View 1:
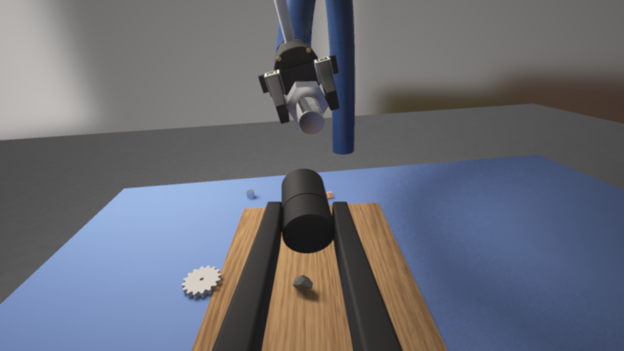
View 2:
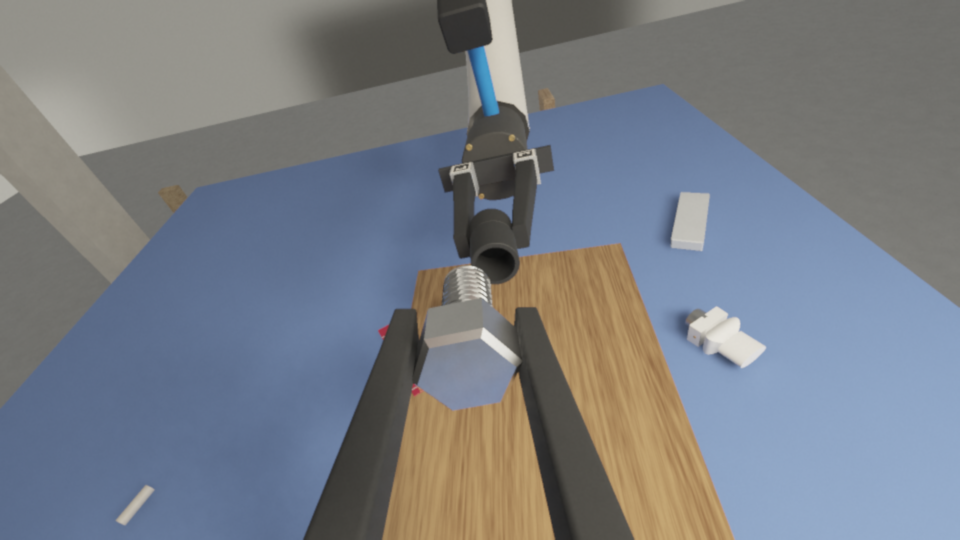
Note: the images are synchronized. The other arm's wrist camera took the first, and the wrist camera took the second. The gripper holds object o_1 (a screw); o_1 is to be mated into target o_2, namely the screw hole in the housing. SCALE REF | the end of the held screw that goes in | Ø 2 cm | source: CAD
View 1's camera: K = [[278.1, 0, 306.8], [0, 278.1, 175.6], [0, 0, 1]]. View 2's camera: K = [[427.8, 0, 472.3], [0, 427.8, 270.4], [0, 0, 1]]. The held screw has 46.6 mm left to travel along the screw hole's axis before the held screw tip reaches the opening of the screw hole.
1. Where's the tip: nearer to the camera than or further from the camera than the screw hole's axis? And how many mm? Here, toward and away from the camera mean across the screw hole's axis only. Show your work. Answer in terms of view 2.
View 2: tip at x=466, y=285, screw hole at x=495, y=264
View 1: tip at x=311, y=123, screw hole at x=302, y=186
Let g be the gap along the axis, d the offset away from view 2's camera, and s the offset to the right in view 2
s ≈ -13.8 mm
In view 2 it looks 6.9 mm out along the axis: 0.54 g + 0.84 d + 0.05 s = 6.9
In view 1 it looks 44.1 mm out along the axis: 0.57 g - 0.82 d - 0.05 s = 44.1
Solving: g = 46.3 mm, d = -20.7 mm
=> Nearer, 20.7 mm

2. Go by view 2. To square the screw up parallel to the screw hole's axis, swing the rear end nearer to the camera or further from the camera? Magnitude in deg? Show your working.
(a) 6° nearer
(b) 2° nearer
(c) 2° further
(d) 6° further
Tip at x=466, y=285
50 mm back along its center line: x=466, y=370
If it were straight, that would be at x=468, y=375
The difference has a component of 4.8 px nearer to the camera
At about 2.26 px/mm, that's 4.8 / 2.26 = 2.1 mm
Its rear end leans asin(2.1 / 50) = 2° that way, so its tip points further from the camera
=> c

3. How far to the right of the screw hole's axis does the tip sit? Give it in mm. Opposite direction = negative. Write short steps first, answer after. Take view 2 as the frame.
Tip at x=466, y=285, screw hole at x=495, y=264
Gap along the axis ≈ 46.6 mm
Pushed straight in, it lands at x=466, y=232
Its miss has a component of 26.8 px to the left
Scale that way ≈ 1.93 px/mm
Offset = 26.8 / 1.93 = 13.9 mm
=> -13.9

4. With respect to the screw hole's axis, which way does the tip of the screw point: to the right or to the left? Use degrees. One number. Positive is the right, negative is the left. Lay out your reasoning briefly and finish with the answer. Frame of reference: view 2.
Tip at x=466, y=285
50 mm back along its center line: x=466, y=370
If it were straight, that would be at x=468, y=375
The difference has a component of 1.3 px to the left
At about 3.18 px/mm, that's 1.3 / 3.18 = 0.4 mm
Its rear end leans asin(0.4 / 50) = 0° that way
=> 0
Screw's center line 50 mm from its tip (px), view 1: x=305, y=99
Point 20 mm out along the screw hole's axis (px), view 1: x=300, y=169
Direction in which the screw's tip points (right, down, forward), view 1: [0.09, 0.57, -0.82]
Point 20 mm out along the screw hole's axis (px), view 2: x=497, y=286
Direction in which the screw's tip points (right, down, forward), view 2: [-0.01, -0.51, 0.86]
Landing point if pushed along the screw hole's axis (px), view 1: x=319, y=153
